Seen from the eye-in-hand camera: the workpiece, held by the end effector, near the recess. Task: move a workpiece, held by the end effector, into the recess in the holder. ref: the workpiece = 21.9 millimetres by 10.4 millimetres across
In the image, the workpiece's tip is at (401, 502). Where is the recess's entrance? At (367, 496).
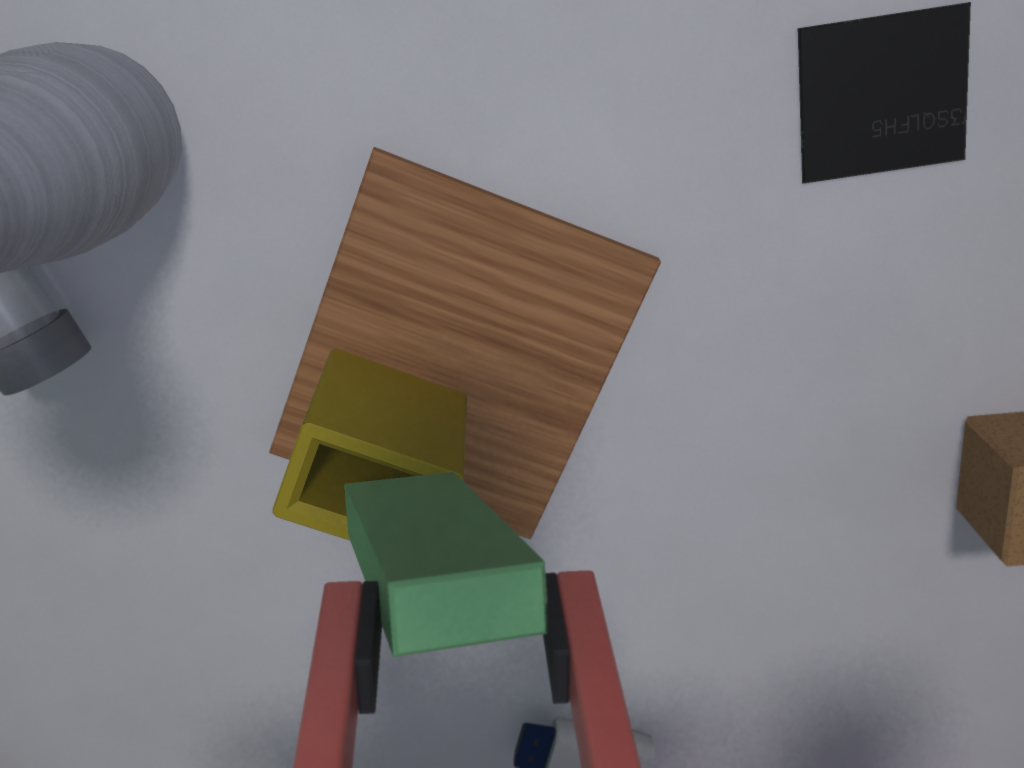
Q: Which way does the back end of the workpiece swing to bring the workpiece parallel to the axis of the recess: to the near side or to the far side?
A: Far side

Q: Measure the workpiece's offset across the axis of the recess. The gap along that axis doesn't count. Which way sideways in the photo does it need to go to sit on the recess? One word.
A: left

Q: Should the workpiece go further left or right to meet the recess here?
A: left

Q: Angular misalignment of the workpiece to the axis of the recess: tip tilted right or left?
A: Left

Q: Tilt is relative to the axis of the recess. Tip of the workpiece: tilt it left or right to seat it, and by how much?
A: Right by 9°

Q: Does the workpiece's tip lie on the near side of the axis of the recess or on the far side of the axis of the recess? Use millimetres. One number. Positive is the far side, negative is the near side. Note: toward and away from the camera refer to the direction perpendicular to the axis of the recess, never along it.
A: -2.8

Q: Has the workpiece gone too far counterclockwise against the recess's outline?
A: Yes

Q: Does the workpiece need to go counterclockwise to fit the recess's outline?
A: No
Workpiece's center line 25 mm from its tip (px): (421, 533)
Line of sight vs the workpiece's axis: 15°
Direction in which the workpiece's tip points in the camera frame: [-0.25, -0.11, 0.96]
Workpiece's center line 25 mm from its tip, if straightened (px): (390, 573)
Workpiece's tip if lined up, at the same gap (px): (364, 509)
